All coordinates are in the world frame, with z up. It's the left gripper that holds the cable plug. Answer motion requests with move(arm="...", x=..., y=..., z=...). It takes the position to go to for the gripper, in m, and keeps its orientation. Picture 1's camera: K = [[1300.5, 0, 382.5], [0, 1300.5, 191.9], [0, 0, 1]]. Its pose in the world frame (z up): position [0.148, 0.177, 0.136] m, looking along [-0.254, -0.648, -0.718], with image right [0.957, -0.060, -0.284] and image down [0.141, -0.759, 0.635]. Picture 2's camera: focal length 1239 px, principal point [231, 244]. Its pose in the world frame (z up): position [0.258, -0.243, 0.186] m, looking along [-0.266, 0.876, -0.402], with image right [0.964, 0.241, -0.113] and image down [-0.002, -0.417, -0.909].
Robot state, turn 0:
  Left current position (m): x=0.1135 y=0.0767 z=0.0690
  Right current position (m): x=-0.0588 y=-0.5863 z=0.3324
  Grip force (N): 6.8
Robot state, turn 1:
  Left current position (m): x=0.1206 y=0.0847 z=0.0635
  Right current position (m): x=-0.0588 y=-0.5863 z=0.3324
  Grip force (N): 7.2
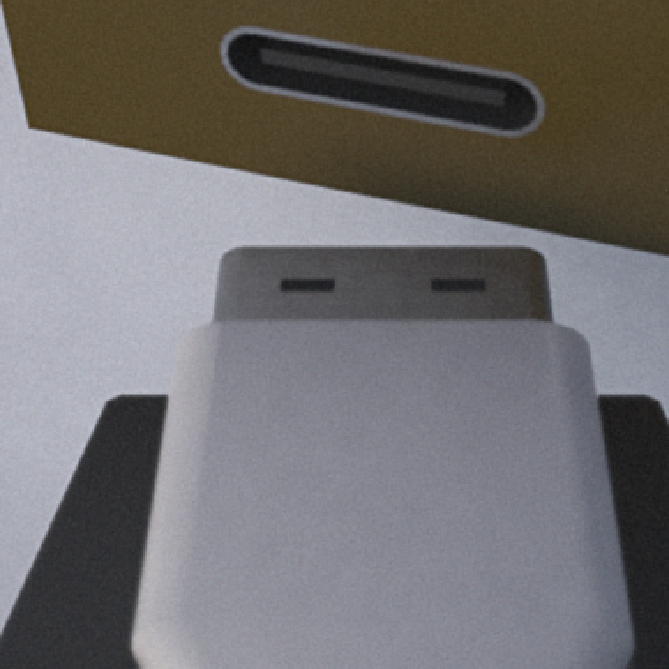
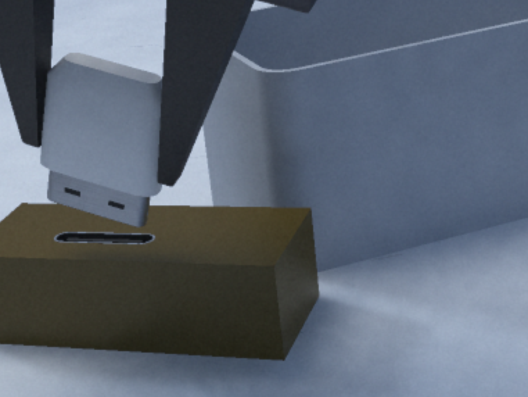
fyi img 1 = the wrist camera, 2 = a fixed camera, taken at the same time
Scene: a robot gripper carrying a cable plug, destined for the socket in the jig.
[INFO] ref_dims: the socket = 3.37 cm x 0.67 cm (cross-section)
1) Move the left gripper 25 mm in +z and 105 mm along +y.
move(arm="left", x=0.1206, y=0.1897, z=0.0885)
